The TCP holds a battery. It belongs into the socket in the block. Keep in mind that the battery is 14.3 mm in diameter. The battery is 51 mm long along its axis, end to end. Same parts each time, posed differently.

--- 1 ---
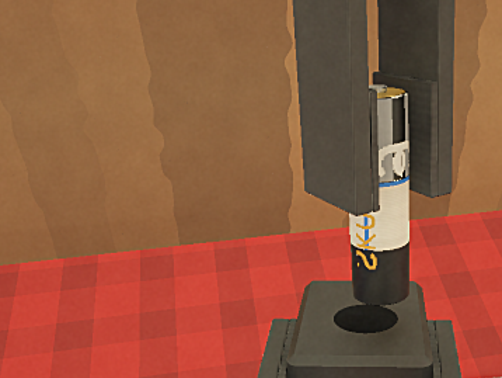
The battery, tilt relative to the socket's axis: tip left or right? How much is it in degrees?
2° right
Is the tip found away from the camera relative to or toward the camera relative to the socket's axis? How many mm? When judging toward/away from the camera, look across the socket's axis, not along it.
2.6 mm away
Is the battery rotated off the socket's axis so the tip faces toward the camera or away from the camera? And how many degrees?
1° away
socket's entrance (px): (365, 318)

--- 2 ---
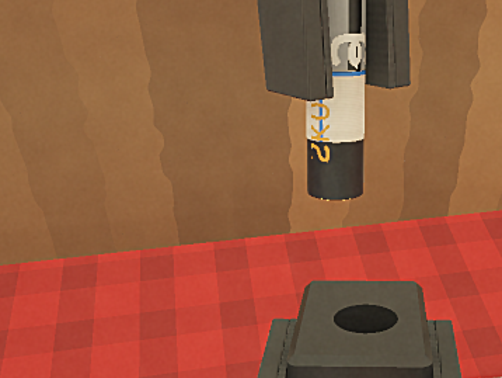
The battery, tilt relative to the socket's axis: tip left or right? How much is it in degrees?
1° left
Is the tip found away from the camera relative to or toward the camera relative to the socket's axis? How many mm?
14.6 mm away
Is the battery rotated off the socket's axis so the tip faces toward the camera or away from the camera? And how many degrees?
1° toward
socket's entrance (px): (365, 318)

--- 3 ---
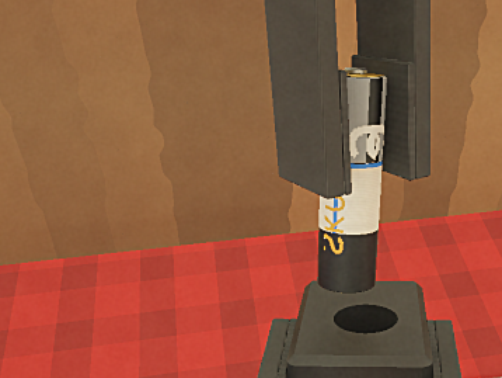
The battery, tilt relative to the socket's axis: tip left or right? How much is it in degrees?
3° left
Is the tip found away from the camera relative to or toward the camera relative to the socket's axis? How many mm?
0.1 mm toward
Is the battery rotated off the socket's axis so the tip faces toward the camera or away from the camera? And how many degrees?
4° toward
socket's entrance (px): (365, 318)
